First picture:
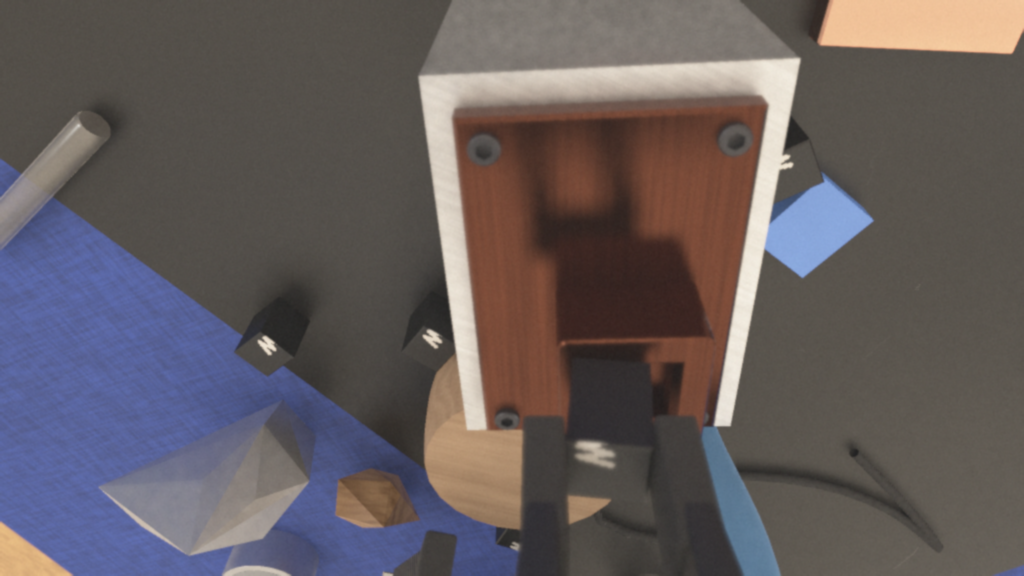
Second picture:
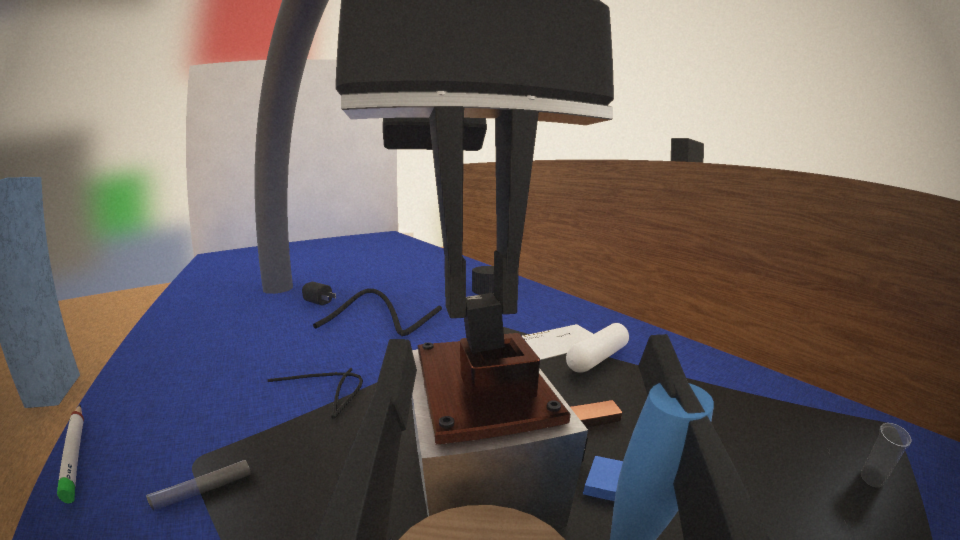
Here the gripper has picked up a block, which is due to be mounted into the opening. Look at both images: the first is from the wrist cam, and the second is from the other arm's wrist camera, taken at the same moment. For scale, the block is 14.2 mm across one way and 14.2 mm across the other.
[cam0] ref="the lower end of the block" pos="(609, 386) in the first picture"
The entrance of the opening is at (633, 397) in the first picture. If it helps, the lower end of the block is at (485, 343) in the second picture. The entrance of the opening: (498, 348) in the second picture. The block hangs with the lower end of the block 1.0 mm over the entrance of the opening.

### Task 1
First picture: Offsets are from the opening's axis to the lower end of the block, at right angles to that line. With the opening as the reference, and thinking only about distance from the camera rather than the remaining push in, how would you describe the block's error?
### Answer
Closer to the camera than the target

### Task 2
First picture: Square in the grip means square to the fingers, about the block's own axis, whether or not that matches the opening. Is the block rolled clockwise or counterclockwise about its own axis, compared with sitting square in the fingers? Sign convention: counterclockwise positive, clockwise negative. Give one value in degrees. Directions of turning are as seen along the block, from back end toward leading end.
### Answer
0

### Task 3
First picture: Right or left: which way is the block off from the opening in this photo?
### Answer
It's off to the left.
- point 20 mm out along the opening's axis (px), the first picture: (646, 480)
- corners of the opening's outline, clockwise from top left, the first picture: (595, 370), (675, 368), (668, 423), (594, 424)
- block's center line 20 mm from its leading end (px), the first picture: (607, 470)
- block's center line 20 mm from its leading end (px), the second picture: (480, 301)
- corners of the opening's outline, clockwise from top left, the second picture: (477, 343), (509, 339), (519, 354), (485, 358)
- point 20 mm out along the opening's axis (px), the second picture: (498, 305)
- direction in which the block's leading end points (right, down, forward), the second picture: [0.10, 0.95, 0.29]
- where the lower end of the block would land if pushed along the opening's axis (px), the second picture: (485, 345)
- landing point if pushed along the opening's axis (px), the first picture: (609, 382)

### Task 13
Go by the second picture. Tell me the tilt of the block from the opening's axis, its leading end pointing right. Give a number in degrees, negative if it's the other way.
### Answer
6

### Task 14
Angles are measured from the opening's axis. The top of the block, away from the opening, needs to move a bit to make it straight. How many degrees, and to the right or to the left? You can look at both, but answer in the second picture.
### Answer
6° to the right
